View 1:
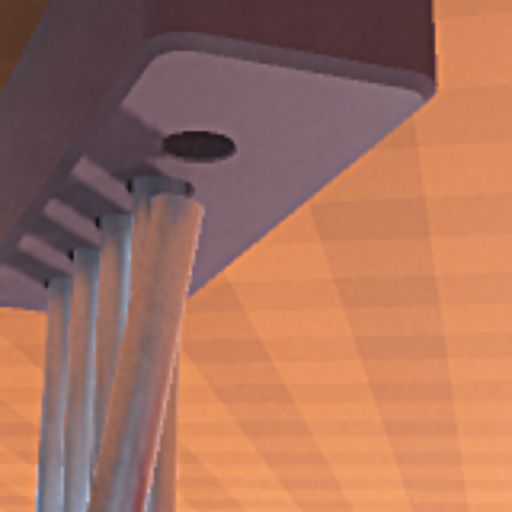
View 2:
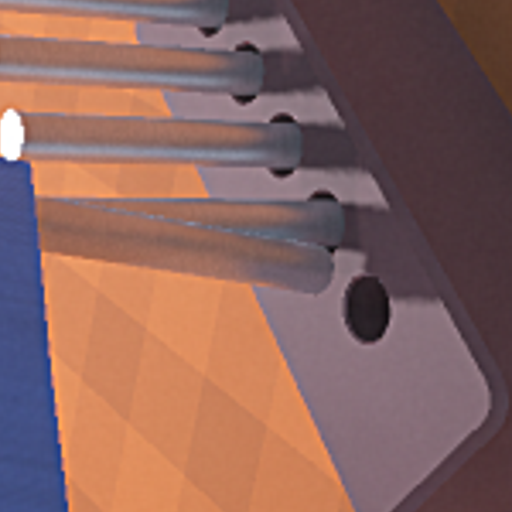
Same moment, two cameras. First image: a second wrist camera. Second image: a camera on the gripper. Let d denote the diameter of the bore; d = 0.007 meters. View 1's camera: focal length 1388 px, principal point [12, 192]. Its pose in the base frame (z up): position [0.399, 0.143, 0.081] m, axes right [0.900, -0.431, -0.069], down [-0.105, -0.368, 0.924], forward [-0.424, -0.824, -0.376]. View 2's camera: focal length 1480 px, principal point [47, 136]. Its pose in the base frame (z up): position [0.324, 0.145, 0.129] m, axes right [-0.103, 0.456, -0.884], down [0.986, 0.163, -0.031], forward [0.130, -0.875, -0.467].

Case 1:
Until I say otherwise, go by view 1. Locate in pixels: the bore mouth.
[197, 147]
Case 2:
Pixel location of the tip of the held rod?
[177, 204]
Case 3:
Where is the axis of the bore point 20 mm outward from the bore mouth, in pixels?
[193, 347]
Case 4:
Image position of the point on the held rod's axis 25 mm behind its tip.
[128, 451]
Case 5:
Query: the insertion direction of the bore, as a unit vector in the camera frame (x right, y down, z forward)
[0.07, -0.92, 0.38]
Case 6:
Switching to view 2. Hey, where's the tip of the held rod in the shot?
[316, 269]
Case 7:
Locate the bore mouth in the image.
[366, 309]
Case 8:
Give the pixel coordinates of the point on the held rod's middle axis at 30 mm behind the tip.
[85, 231]
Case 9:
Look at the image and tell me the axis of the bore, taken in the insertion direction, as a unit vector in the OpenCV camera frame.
[0.88, 0.03, 0.47]
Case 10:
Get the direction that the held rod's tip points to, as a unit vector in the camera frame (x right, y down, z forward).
[0.84, 0.17, 0.52]
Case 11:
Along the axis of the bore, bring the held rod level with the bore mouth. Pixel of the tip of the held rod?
[346, 269]
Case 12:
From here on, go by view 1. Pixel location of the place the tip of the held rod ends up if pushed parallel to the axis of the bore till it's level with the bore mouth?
[178, 167]
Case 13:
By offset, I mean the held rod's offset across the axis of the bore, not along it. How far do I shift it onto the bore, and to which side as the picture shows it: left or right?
1.8 mm to the right
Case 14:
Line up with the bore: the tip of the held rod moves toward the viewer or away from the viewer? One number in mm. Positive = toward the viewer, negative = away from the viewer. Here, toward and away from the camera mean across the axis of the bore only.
4.9
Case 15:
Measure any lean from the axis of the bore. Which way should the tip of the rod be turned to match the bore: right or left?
Left
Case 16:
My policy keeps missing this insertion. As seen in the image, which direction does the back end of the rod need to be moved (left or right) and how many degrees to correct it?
Right, 9 degrees
